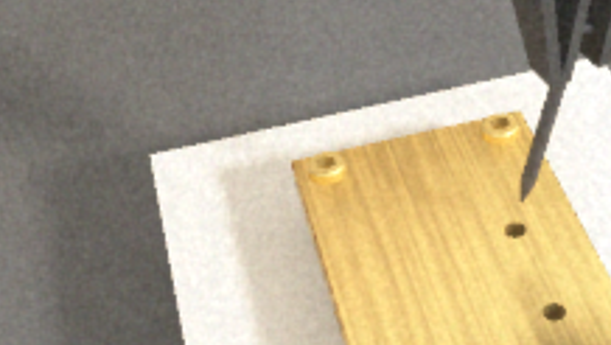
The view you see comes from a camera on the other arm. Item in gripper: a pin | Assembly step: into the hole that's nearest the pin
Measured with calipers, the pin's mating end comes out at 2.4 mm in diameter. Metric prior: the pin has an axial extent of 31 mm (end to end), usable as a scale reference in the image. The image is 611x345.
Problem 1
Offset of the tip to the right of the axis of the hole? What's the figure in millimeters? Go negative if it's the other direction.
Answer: 1.1
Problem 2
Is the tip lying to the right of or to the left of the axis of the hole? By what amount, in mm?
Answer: Right, 1.1 mm
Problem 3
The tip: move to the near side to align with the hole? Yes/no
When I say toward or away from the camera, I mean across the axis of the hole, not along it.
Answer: No
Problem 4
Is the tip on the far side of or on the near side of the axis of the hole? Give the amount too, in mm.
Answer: Near side, 1.7 mm
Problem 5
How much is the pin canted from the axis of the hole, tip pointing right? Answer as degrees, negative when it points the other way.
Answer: -16
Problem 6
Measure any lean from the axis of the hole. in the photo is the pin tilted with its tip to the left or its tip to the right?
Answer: left
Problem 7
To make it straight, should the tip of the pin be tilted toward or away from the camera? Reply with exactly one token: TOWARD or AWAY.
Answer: AWAY
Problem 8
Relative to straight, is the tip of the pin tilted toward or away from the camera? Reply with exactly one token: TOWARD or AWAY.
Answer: TOWARD
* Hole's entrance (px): (514, 230)
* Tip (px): (521, 202)
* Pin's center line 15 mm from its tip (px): (548, 116)
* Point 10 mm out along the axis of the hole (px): (513, 181)
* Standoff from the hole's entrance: 7.2 mm
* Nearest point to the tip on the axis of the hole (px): (514, 195)
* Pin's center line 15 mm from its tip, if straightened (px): (519, 122)
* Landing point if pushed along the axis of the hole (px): (522, 237)
